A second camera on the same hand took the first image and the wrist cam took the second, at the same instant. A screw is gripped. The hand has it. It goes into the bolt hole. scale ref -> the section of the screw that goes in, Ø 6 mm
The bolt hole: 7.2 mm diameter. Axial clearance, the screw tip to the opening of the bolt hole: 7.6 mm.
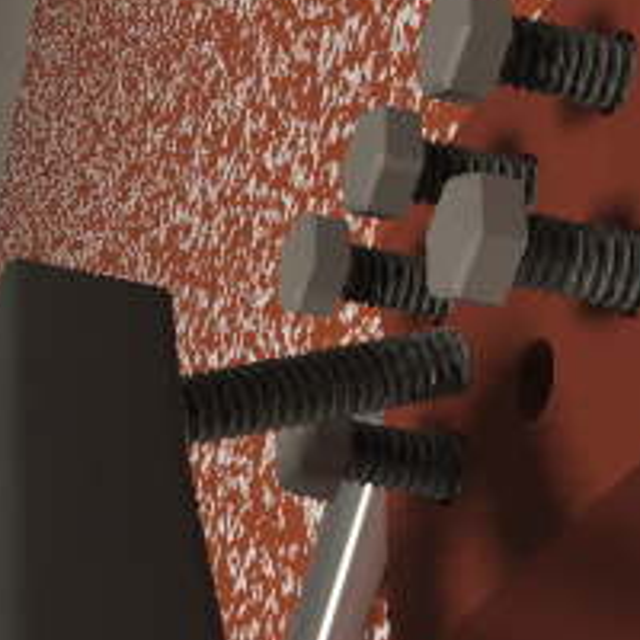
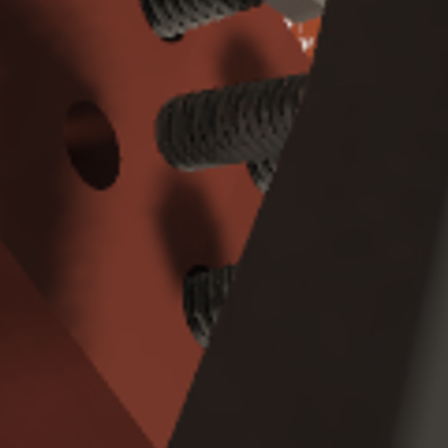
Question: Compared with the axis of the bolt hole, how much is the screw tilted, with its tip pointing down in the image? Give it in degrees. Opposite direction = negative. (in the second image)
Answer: -6

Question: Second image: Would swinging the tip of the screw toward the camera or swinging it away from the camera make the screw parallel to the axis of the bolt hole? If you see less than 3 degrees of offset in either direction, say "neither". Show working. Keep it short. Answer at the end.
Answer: If it were straight, the screw would be seen about 60° from end-on
It's seen about 41° from end-on
Its rear end leans 60 - 41 = 19° toward the camera, so its tip points away from the camera
So: Toward

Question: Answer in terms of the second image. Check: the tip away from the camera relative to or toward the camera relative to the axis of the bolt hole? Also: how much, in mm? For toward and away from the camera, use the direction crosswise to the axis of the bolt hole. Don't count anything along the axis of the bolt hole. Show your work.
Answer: The second image: tip at (182, 133), bolt hole at (92, 145)
The first image: tip at (457, 360), bolt hole at (535, 379)
Let g be the gap along the axis, d the offset away from the second image's camera, and s the offset downward in the second image
s ≈ 1.3 mm
In the second image it looks 6.6 mm out along the axis: 0.84 g + 0.54 d = 6.6
In the first image it looks -0.4 mm across the axis (down is positive): -1.0 d - 0.03 s = -0.4
Solving: g = 7.6 mm, d = 0.4 mm
So: Away, 0.4 mm
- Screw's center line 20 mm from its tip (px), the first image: (231, 402)
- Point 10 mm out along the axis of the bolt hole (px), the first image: (423, 358)
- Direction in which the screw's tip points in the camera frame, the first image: [0.95, -0.15, 0.28]
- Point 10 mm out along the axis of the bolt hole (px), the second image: (202, 108)
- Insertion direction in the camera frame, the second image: [-0.90, 0.32, 0.30]
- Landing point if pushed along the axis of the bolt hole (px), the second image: (100, 160)
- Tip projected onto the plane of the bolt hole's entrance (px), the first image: (542, 376)

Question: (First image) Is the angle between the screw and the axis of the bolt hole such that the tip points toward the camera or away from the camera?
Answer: Away
